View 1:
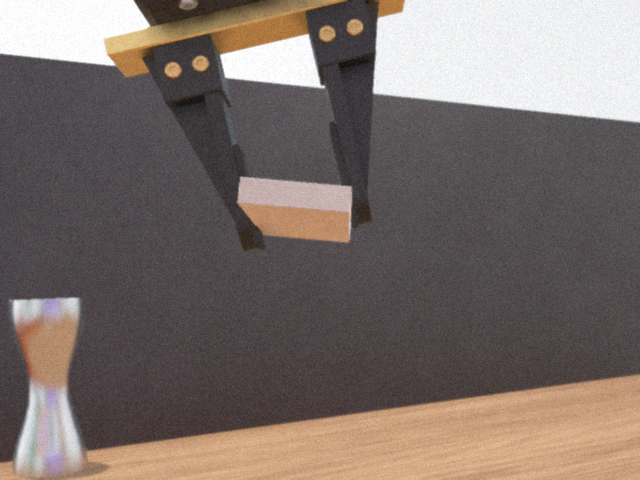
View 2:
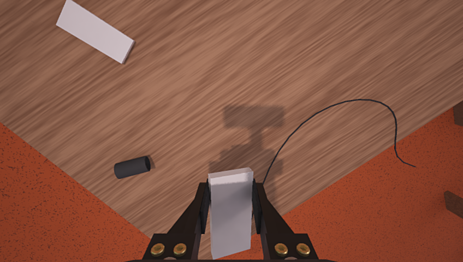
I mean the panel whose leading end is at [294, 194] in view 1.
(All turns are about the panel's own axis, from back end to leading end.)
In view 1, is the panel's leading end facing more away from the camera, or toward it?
Toward
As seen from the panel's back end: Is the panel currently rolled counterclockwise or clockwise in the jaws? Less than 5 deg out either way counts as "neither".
Counterclockwise
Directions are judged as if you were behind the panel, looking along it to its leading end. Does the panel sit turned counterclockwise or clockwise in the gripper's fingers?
Counterclockwise
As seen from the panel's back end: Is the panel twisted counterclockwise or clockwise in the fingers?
Counterclockwise
